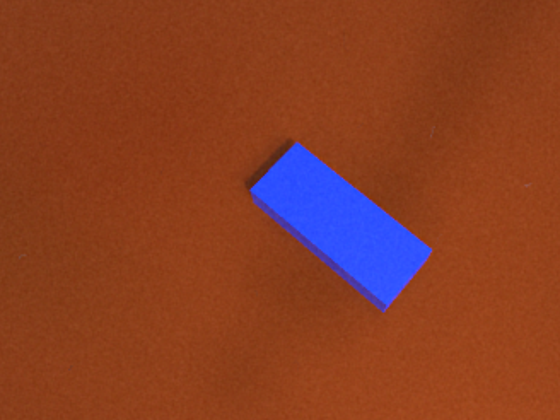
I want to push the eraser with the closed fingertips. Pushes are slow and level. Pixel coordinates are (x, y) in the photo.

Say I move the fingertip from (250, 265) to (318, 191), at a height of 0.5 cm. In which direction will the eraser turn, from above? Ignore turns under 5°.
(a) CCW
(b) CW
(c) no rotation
b
